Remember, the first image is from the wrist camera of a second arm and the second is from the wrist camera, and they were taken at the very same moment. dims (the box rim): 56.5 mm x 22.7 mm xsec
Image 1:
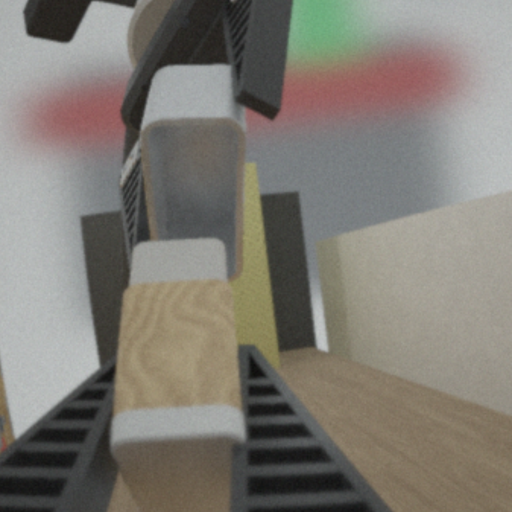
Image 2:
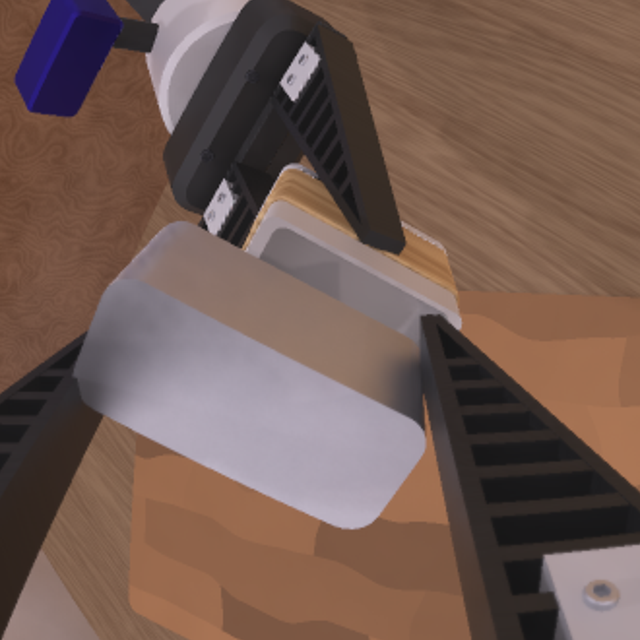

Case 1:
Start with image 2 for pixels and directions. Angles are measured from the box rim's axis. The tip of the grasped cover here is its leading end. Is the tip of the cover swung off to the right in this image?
Yes.
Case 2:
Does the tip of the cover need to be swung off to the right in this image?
No.
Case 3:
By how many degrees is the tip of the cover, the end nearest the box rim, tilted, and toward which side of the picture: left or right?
2° to the right
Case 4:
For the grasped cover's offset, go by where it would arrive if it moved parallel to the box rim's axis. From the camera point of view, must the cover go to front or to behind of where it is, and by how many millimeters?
To behind, 2 mm
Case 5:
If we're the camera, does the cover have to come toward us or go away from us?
away from us
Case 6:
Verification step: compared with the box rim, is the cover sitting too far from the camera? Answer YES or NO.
NO
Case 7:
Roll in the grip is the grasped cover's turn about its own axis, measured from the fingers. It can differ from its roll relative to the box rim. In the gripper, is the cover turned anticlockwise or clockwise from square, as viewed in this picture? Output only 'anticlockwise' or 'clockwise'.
clockwise
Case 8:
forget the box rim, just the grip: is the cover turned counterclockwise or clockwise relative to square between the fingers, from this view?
clockwise
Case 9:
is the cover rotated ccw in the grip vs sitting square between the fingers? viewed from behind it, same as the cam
no
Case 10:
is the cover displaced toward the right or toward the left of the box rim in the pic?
toward the left
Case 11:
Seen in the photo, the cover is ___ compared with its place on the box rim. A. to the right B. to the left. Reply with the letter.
B
